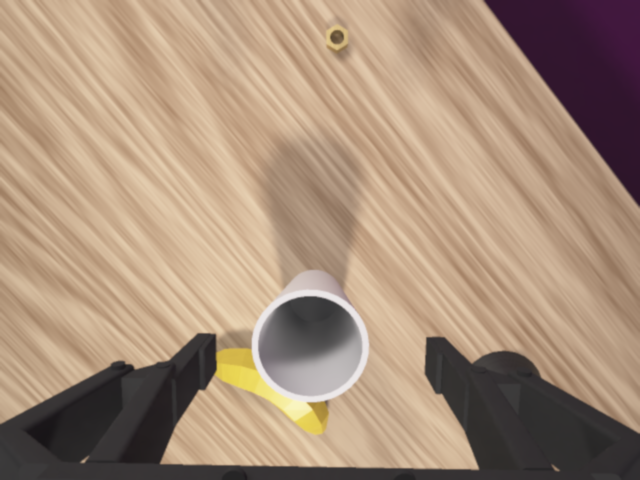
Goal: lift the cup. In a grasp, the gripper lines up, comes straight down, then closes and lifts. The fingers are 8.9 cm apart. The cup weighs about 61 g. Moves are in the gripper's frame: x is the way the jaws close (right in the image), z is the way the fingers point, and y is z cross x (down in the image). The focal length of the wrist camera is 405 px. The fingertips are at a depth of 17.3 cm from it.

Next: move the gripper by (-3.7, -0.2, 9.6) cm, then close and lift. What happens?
A finger hits the cup on the way in.
